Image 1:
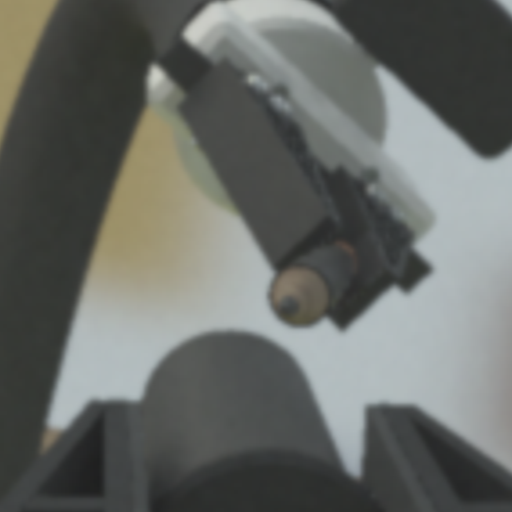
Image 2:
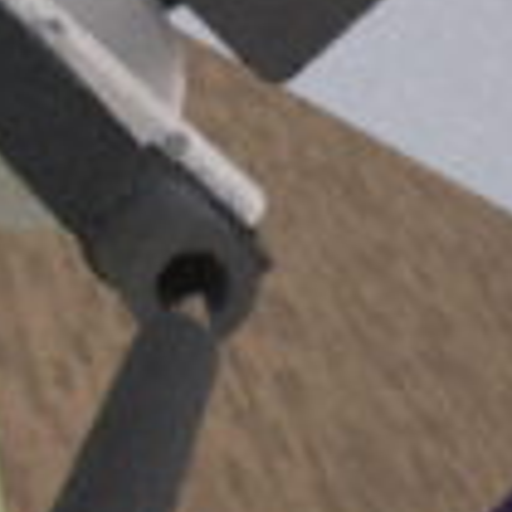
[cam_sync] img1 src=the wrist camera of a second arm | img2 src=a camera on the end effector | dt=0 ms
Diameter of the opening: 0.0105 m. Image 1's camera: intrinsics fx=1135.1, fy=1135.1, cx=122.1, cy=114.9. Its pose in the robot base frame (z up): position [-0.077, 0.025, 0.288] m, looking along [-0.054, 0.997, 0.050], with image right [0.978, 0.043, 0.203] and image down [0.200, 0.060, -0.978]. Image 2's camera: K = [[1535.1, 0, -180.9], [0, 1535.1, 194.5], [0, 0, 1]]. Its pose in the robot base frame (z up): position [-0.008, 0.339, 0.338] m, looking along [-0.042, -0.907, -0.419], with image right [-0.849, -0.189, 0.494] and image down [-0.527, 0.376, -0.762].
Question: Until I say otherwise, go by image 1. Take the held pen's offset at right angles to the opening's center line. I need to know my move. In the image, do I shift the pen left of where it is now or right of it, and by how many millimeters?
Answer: Left of it, 9.8 mm
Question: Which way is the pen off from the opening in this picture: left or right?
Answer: right
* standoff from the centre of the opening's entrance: 26.6 mm
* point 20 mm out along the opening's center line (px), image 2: (233, 336)
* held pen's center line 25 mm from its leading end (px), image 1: (302, 293)
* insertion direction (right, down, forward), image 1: [0.01, 0.18, -0.98]
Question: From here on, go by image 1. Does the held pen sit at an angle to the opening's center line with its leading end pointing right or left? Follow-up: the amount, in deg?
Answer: 10° left
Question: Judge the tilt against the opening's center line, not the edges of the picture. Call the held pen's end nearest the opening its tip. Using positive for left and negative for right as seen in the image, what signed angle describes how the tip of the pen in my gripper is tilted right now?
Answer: 10°
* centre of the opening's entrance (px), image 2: (193, 287)
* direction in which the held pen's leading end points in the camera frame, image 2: [0.34, -0.24, 0.91]
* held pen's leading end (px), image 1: (284, 310)
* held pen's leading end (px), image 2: (198, 295)
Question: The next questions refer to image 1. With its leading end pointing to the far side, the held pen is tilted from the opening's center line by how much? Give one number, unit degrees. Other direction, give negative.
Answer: -19
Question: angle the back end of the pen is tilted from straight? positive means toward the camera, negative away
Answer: -19°
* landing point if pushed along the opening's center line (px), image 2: (148, 233)
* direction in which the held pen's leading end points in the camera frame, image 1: [-0.25, -0.07, -0.97]
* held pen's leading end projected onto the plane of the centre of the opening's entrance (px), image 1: (323, 400)
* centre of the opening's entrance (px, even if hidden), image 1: (227, 412)
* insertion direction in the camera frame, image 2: [-0.02, -0.25, 0.97]
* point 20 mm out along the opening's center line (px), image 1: (210, 338)
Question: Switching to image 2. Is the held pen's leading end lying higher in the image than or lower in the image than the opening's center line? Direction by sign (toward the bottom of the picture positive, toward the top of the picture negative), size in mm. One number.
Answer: -7.6
